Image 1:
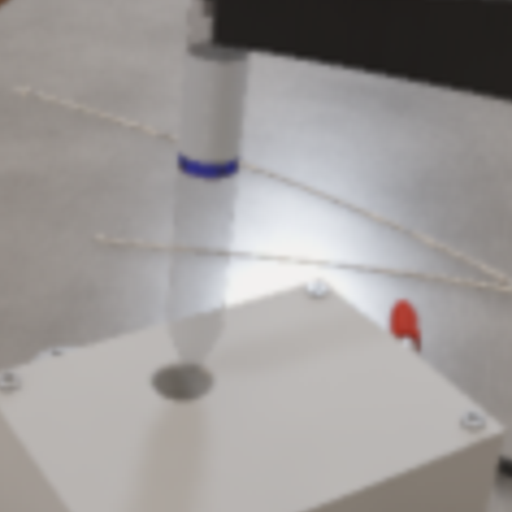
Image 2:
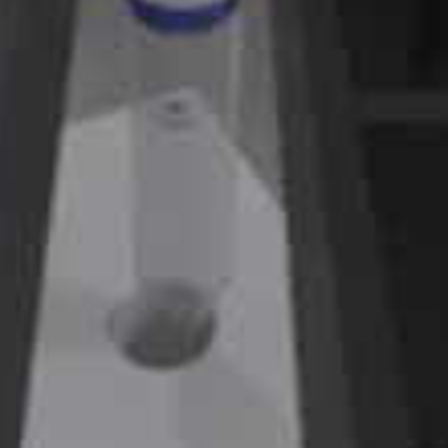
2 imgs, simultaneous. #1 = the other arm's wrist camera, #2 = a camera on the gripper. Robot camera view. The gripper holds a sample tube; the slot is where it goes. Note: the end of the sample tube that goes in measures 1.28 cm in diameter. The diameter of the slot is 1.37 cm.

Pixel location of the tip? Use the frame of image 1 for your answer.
[190, 368]

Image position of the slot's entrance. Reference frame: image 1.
[182, 381]

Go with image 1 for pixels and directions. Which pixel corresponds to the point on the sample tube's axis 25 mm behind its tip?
[198, 273]

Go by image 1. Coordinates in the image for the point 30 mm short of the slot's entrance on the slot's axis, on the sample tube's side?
[184, 267]

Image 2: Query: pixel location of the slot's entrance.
[163, 320]

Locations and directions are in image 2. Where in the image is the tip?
[185, 327]

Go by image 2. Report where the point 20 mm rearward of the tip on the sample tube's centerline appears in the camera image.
[184, 205]

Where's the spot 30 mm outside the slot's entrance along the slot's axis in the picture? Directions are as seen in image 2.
[153, 127]

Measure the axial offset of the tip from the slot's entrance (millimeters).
1.2 mm

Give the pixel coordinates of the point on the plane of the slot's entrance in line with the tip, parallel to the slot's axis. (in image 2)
[185, 334]

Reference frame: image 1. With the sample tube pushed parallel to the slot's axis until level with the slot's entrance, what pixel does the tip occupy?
[190, 373]

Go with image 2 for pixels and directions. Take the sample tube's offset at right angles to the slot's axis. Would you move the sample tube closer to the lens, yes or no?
No

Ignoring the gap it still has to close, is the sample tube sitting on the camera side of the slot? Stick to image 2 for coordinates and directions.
Yes

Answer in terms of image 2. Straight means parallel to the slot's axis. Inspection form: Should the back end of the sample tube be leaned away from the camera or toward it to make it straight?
The back end should be leaned 3° away from the camera.

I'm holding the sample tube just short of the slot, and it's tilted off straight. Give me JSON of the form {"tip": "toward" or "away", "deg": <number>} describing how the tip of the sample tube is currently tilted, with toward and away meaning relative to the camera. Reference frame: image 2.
{"tip": "away", "deg": 3}

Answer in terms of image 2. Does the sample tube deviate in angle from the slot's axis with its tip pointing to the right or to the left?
Left

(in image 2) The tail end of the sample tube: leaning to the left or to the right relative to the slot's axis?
Right

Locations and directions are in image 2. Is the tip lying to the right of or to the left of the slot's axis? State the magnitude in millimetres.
Right, 2.8 mm

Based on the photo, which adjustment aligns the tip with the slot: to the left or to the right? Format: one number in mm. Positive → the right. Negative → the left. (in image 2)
-2.8
